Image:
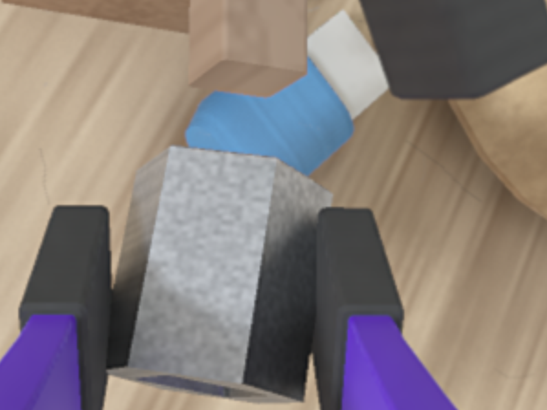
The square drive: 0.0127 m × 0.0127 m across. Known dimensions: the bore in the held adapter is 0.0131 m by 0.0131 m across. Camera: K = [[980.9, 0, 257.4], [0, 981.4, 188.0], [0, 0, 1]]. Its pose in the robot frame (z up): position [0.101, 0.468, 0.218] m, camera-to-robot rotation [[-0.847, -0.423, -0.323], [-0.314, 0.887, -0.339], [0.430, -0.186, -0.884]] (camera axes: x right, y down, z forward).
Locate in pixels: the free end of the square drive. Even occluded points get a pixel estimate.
[247, 79]

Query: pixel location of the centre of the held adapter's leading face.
[233, 179]

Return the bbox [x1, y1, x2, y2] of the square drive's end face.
[186, 58, 310, 98]

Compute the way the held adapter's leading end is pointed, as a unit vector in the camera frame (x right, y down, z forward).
[0.15, -0.94, 0.29]

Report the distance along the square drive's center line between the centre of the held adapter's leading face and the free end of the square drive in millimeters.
15 mm

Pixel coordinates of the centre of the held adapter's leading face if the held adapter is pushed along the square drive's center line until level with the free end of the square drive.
[234, 66]

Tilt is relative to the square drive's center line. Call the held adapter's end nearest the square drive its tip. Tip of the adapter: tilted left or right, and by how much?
Right by 9°

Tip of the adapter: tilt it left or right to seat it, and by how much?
Left by 9°

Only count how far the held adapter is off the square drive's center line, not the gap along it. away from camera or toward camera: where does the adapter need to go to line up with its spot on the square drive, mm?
away from camera, 5 mm

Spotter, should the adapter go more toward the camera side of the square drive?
No

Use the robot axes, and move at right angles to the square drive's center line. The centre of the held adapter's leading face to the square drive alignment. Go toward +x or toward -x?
-x

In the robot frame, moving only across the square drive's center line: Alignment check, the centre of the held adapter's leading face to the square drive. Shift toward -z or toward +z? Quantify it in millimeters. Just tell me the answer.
4 mm -z

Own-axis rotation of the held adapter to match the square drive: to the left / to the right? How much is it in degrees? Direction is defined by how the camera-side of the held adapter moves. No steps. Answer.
1° right

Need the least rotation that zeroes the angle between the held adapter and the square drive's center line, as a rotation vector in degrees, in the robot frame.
[-1, 0, 10]

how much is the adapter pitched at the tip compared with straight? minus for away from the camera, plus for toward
-5°

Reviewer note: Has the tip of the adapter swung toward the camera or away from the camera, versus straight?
The tip has swung 5° away from the camera.

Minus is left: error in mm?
-2 mm

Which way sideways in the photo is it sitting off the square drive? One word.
left

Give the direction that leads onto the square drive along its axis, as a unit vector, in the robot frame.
[0.35, -0.94, 0.00]
